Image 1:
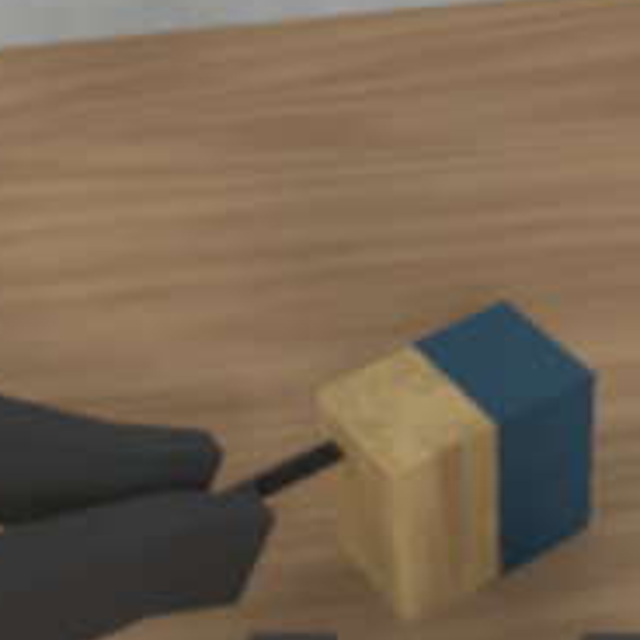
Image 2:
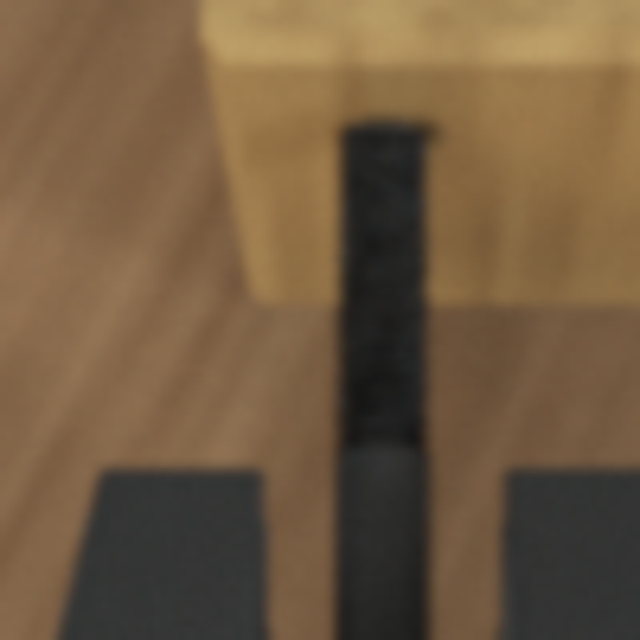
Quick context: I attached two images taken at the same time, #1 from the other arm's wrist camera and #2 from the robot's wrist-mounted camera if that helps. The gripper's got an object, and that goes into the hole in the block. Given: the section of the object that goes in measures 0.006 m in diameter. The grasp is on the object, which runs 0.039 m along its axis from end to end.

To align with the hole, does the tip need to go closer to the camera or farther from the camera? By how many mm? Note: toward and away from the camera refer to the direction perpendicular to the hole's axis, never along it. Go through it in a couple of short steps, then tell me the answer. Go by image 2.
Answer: Image 2: tip at (382, 135), hole at (390, 137)
Image 1: tip at (336, 450), hole at (345, 463)
Let g be the gap along the axis, d the offset away from image 2's camera, and s the offset to the right in image 2
s ≈ -0.5 mm
In image 2 it looks -0.2 mm out along the axis: 0.93 g + 0.38 d = -0.2
In image 1 it looks -3.6 mm across the axis (down is positive): 0.67 d + 0.74 s = -3.6
Solving: g = 1.8 mm, d = -4.8 mm
Final answer: Farther, 4.8 mm
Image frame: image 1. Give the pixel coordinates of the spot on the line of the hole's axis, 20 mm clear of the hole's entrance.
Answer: (267, 501)
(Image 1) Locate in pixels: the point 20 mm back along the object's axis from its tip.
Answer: (257, 488)
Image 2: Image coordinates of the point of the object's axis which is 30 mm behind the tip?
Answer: (382, 619)
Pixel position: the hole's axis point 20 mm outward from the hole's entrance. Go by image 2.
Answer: (390, 440)
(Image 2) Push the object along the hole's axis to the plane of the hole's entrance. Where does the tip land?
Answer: (382, 109)
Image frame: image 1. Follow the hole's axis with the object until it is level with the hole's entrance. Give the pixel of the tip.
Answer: (343, 446)
